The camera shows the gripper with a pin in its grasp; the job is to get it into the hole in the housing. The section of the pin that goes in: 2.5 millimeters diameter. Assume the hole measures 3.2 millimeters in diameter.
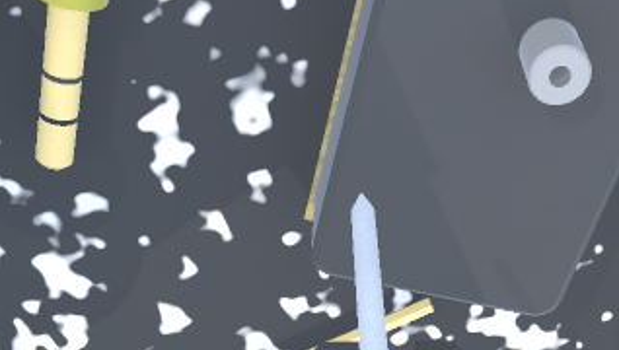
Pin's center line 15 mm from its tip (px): (367, 269)
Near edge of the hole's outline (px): (558, 66)
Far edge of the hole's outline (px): (561, 87)
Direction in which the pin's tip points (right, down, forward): [-0.01, -0.64, 0.77]
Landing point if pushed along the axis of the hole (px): (360, 57)
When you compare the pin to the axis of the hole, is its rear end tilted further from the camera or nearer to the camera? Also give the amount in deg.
1° further
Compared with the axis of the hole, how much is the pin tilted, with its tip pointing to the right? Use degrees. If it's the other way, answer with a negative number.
-2
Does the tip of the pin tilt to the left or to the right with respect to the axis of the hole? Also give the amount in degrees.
2° left
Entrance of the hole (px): (560, 76)
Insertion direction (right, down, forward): [0.03, -0.64, 0.77]
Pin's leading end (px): (361, 194)
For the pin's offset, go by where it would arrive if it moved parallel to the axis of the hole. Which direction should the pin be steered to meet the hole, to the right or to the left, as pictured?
It should be steered to the right.
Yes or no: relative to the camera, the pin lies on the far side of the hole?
No
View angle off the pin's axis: 29°
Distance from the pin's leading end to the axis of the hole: 28.6 mm
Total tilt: 2°
